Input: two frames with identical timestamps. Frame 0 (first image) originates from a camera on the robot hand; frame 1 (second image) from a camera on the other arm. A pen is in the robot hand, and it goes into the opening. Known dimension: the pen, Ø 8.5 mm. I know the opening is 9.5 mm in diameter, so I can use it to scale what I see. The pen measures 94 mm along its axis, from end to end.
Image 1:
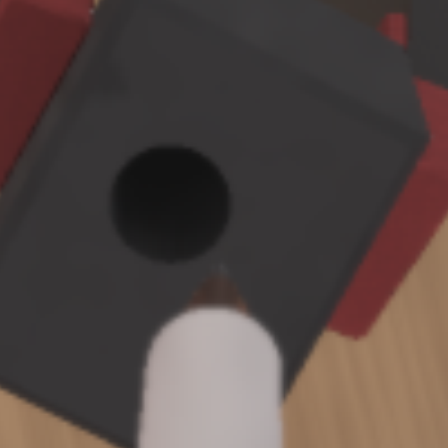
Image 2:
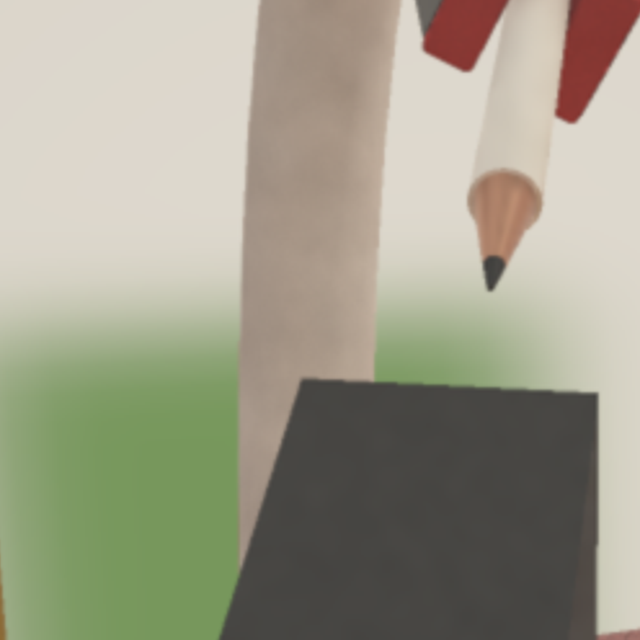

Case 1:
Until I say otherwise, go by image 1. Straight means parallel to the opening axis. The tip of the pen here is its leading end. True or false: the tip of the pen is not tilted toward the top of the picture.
False
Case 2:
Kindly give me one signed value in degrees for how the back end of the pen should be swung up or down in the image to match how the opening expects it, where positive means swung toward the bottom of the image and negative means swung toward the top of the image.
-6°
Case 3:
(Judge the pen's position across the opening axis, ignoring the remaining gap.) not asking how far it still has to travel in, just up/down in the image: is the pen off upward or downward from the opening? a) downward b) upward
b
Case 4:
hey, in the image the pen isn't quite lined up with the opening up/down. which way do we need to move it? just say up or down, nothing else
down
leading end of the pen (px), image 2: (490, 288)
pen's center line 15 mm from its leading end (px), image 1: (214, 350)
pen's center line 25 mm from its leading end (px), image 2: (509, 174)
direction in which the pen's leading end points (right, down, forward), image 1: [-0.01, -0.36, 0.93]
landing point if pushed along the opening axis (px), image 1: (221, 182)
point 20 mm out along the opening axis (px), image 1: (163, 268)
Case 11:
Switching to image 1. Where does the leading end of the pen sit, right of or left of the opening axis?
right
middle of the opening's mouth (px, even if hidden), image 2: (484, 492)
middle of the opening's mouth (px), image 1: (170, 204)
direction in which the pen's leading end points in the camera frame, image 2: [-0.11, 0.61, -0.78]
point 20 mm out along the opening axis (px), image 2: (509, 357)
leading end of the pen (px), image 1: (218, 268)
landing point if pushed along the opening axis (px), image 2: (454, 463)
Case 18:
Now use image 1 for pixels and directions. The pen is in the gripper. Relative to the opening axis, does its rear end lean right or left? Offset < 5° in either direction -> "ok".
ok
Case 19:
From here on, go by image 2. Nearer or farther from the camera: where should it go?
farther
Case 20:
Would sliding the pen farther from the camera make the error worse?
No
